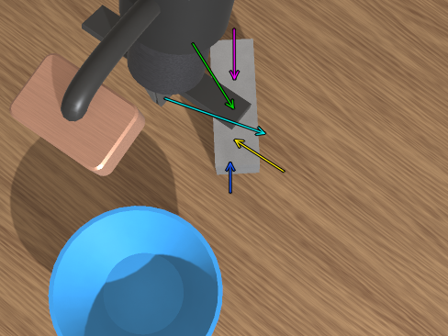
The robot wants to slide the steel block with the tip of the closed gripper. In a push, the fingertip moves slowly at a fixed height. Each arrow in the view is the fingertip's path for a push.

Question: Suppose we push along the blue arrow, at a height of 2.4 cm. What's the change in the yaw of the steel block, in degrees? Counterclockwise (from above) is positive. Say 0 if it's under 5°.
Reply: 0
